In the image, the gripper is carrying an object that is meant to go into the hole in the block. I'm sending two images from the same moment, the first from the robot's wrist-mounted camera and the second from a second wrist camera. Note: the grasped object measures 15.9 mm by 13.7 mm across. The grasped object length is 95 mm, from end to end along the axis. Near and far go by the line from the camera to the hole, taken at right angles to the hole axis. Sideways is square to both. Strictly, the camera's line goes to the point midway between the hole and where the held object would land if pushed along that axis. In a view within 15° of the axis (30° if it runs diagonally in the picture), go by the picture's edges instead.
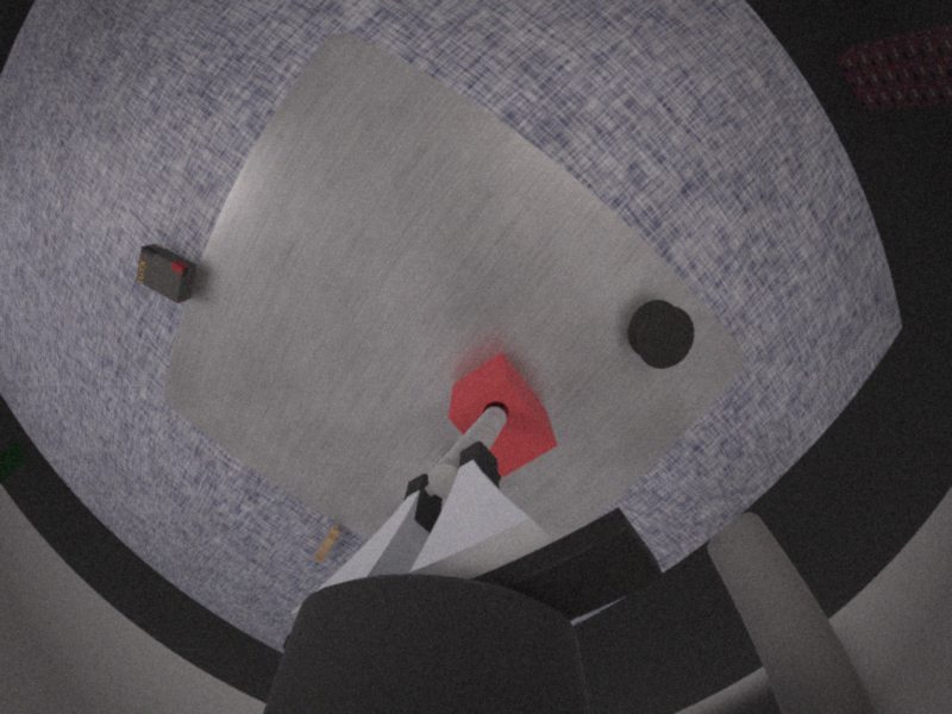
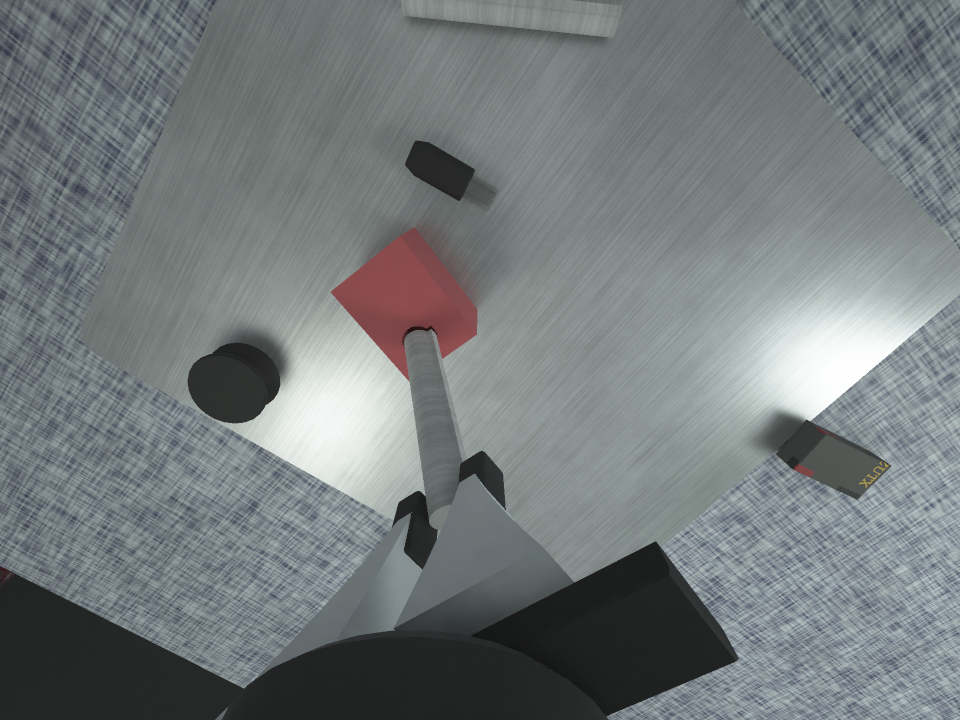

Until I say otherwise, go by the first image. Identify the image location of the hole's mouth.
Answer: (495, 412)
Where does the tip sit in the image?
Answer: (494, 418)
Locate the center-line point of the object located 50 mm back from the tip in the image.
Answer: (475, 444)
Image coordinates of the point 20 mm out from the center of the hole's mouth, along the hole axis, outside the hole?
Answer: (497, 430)
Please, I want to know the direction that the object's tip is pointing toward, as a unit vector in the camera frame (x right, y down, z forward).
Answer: [0.22, -0.10, 0.97]
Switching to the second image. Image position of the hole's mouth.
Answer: (418, 341)
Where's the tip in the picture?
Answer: (418, 342)
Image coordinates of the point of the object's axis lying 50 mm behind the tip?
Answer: (432, 415)
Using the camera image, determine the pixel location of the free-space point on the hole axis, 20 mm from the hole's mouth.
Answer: (412, 356)
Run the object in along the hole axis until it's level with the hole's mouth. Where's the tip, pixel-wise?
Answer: (419, 339)
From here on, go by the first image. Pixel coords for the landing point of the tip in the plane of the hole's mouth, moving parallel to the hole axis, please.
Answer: (494, 414)
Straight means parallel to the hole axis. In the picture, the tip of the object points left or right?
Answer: right
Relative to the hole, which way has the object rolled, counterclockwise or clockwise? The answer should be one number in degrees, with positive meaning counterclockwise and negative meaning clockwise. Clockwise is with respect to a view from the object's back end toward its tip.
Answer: 0
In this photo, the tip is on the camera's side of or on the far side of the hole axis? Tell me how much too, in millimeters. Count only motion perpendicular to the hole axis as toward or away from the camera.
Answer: far side, 1.0 mm
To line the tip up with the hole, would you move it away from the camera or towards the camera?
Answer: towards
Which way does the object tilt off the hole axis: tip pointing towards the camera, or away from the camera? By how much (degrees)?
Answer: away, 17°
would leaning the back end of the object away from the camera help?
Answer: yes
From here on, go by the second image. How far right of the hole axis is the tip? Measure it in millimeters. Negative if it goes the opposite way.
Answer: 0.3
